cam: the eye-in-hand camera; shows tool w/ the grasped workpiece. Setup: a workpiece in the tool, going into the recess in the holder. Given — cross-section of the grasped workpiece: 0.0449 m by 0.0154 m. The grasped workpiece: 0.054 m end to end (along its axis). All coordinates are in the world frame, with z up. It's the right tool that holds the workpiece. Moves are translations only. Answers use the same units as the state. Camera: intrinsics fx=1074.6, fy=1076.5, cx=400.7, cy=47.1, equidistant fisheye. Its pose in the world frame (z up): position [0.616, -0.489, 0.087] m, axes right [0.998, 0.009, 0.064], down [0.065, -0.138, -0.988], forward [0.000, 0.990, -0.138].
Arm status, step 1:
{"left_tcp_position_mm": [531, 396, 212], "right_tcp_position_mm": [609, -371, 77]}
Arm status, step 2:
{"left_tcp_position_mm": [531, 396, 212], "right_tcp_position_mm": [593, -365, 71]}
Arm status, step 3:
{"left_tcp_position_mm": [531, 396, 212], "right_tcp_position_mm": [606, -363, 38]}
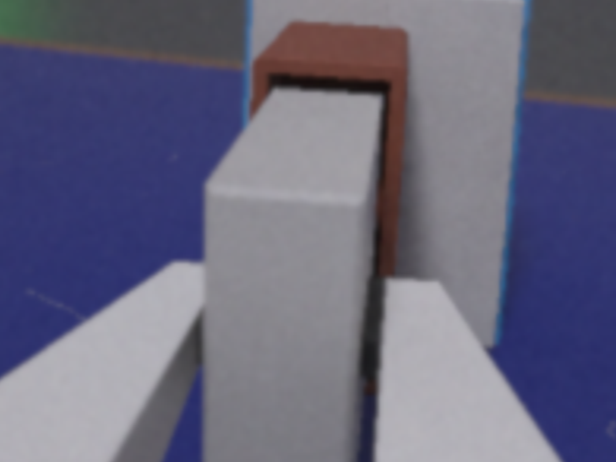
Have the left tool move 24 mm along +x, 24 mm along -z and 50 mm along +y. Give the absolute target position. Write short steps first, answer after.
Now at [531, 396, 212]
Move by [24, 50, -24]
x: 531 + 24 = 555
y: 396 + 50 = 446
z: 212 - 24 = 188
=> [555, 446, 188]
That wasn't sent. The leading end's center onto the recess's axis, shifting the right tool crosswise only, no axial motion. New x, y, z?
[606, -363, 39]
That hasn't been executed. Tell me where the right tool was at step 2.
[593, -365, 71]
